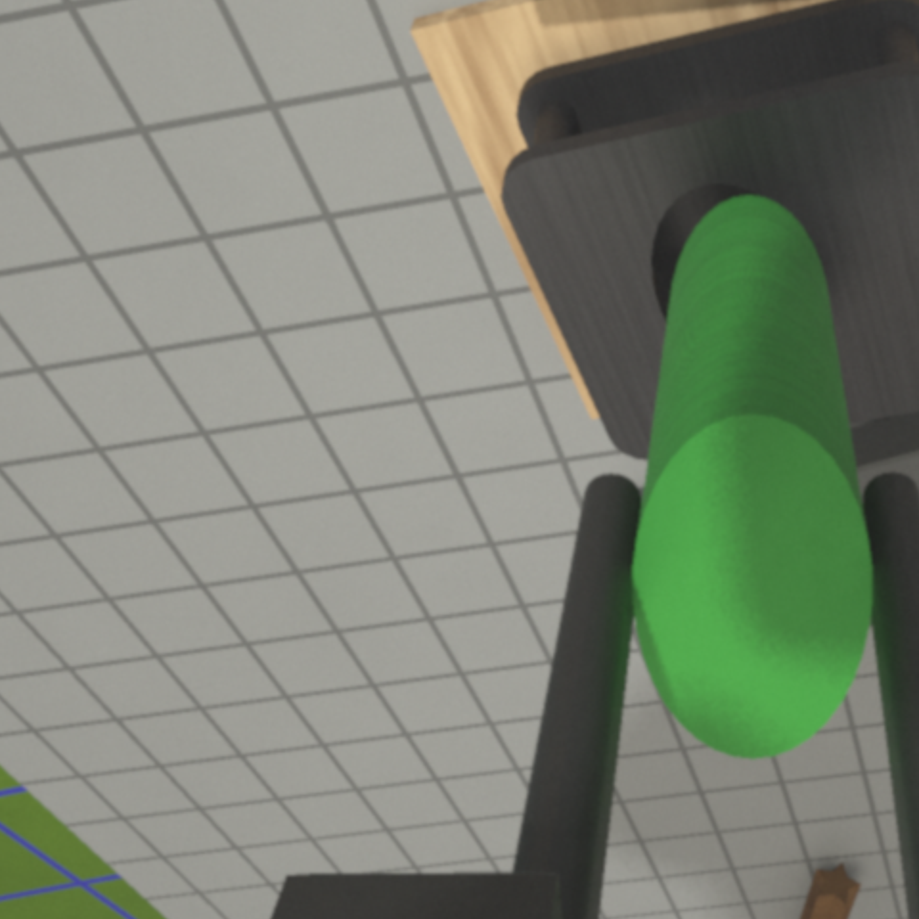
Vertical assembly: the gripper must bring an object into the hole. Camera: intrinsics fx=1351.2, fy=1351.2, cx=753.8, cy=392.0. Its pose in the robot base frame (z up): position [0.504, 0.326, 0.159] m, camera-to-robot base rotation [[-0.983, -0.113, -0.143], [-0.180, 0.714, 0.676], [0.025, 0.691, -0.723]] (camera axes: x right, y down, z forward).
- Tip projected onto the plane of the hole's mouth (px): (747,279)
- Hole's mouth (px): (739,294)

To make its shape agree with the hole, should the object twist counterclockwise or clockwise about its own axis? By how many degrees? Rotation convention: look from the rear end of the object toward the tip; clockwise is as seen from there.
14 deg counterclockwise

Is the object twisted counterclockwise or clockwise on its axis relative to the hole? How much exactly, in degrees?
14 deg clockwise

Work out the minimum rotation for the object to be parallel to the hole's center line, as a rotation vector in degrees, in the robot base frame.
[-19, -4, 0]

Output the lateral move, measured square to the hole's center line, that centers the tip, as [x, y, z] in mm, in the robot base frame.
[0.6, 2.5, 0.0]

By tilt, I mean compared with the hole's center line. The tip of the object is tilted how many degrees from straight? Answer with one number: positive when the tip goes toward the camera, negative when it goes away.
-19°
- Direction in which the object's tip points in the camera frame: [-0.01, -0.42, 0.91]
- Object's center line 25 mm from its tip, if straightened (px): (754,477)

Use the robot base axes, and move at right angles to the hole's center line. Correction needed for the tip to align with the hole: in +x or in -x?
+x
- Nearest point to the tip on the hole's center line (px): (740,342)
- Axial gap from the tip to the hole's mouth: 9.4 mm

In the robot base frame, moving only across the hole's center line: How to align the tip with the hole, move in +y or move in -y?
+y

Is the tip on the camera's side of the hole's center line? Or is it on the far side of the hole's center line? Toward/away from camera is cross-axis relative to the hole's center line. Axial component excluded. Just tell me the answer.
Camera's side

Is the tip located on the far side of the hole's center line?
No
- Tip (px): (749,327)
